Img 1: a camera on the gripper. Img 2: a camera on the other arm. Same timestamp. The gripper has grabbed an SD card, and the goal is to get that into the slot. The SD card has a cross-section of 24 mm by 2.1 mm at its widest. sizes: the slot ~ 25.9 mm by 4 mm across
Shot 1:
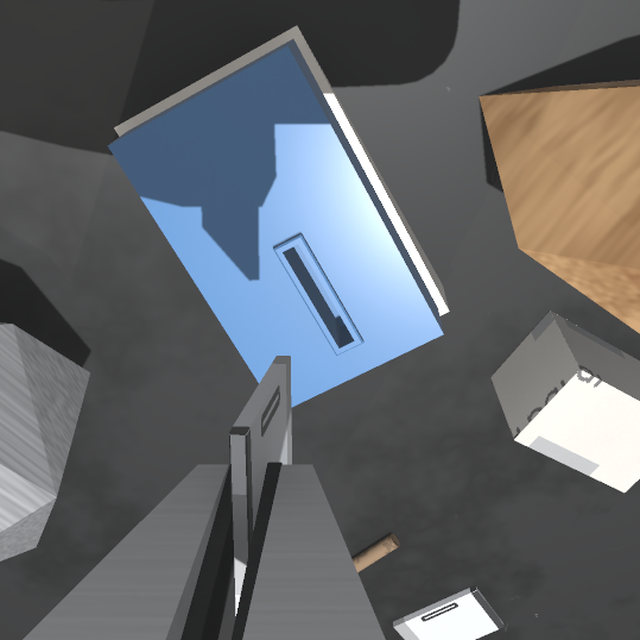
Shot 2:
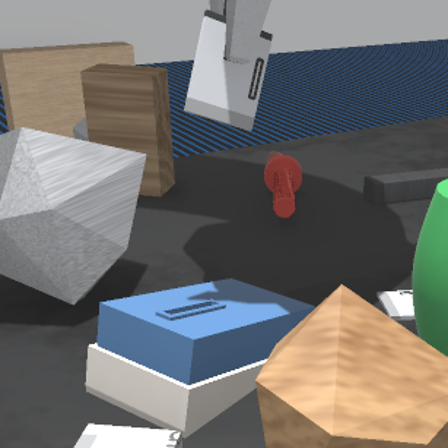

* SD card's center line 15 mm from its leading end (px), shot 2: (228, 75)
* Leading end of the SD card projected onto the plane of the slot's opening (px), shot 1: (308, 285)
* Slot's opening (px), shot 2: (192, 307)

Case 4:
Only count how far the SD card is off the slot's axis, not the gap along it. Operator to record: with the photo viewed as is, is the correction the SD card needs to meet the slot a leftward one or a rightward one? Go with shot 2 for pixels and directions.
Leftward

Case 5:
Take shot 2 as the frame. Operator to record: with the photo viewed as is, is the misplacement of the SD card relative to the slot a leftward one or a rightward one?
Rightward
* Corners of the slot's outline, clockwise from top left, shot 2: (162, 311), (212, 300), (220, 303), (171, 314)
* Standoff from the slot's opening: 64.1 mm
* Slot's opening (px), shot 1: (319, 297)

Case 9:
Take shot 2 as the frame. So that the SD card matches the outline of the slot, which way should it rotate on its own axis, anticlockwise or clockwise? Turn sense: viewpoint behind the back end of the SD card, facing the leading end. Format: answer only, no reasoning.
Anticlockwise
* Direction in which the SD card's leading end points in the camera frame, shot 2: [-0.24, 0.96, 0.17]

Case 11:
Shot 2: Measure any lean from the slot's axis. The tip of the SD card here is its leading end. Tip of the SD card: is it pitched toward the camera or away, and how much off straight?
Toward, 8°
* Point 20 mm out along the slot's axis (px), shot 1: (314, 333)
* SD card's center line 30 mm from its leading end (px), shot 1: (243, 521)
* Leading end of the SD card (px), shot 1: (285, 430)

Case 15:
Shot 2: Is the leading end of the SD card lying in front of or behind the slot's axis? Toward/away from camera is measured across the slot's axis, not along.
Behind
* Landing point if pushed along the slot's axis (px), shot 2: (197, 305)
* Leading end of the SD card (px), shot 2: (218, 121)
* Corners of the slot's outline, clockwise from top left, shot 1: (282, 252), (298, 244), (354, 341), (339, 348)
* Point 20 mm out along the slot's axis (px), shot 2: (198, 252)

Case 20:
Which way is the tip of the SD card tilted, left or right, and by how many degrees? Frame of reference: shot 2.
Left, 6 degrees

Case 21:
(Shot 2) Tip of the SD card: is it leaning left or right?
Left.
